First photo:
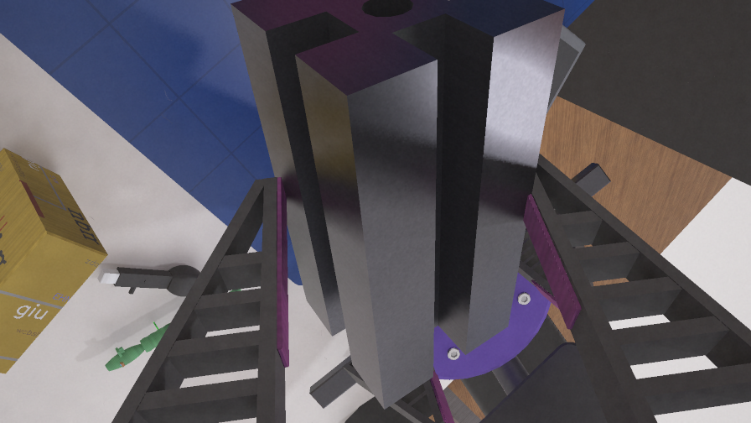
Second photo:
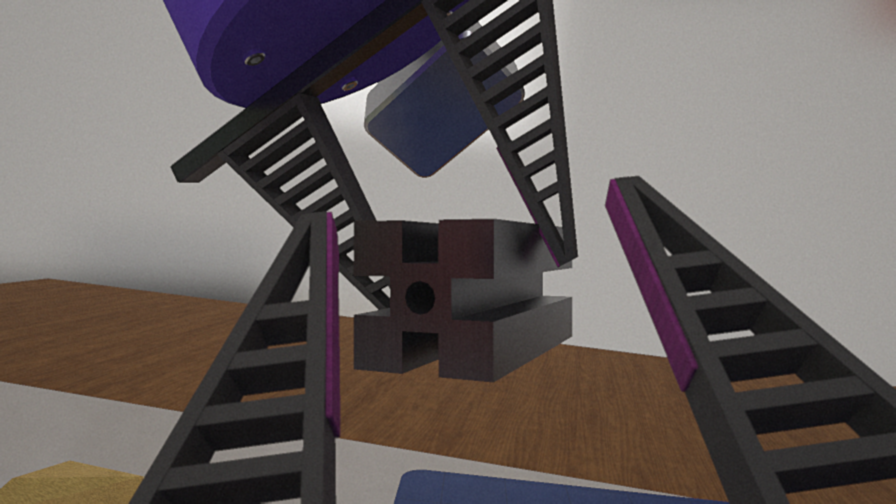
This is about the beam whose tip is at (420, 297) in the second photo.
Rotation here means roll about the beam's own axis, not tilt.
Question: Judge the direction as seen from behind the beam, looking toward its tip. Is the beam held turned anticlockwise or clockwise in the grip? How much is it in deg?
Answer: 27° anticlockwise
